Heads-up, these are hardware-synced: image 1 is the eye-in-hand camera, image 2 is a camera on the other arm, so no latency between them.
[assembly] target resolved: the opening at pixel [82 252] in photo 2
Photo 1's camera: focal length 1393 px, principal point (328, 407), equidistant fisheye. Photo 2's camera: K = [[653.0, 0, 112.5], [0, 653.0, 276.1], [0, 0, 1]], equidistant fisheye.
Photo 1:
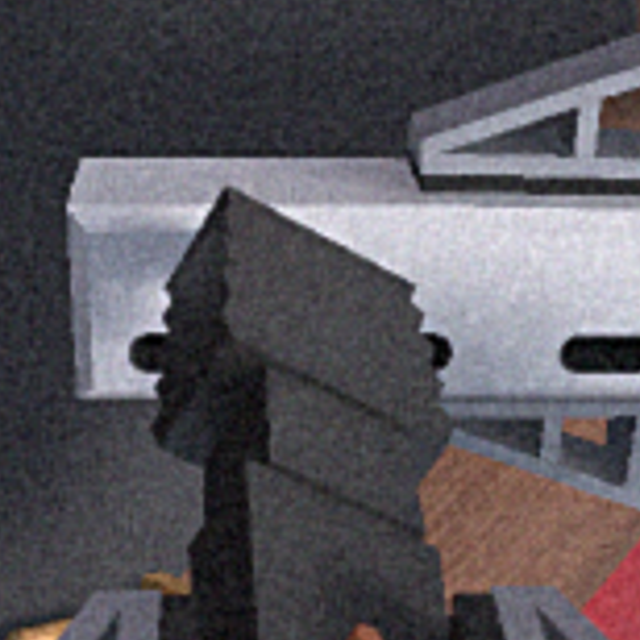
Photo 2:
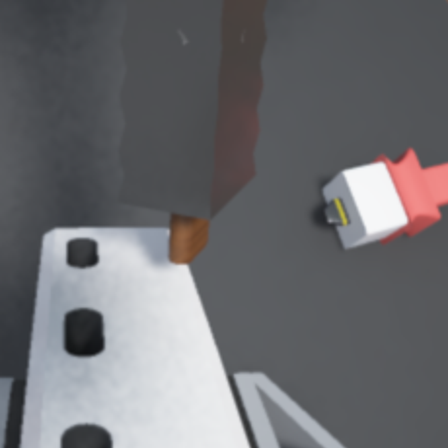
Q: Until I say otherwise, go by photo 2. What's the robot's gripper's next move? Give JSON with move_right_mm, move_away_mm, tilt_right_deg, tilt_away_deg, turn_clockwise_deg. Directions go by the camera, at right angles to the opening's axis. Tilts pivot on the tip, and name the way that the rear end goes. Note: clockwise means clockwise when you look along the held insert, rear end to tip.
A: {"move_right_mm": -14.4, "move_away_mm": 9.1, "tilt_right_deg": 0, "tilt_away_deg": 0, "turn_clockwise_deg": -29}
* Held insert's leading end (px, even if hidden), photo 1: (287, 247)
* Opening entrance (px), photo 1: (181, 353)
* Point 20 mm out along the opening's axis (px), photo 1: (174, 457)
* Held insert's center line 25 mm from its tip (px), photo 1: (298, 372)
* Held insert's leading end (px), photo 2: (188, 251)
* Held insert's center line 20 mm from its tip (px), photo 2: (197, 98)
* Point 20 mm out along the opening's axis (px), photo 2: (82, 115)
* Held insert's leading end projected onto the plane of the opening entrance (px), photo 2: (186, 283)
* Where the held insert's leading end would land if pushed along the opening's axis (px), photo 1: (286, 229)
